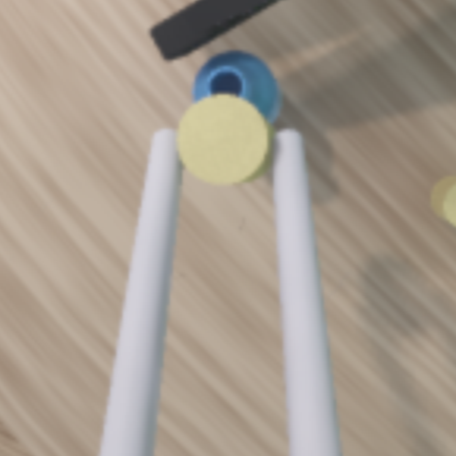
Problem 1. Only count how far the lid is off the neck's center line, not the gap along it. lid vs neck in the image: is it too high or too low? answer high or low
low
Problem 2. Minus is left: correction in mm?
-6.0 mm
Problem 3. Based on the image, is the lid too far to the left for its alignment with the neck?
No
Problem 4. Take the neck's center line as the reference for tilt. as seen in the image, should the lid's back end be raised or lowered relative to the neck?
it should be lowered.
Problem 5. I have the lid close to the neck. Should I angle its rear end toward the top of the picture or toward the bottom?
Bottom
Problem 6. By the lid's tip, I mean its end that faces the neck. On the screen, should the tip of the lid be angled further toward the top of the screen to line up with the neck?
Yes
